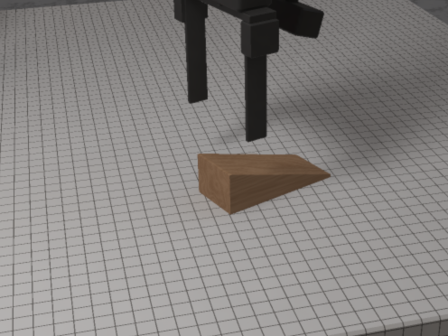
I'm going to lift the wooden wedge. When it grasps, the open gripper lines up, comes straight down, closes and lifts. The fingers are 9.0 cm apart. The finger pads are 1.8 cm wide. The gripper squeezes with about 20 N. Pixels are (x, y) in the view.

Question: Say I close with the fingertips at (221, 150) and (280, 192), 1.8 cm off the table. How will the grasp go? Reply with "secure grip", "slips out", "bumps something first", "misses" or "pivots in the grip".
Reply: secure grip
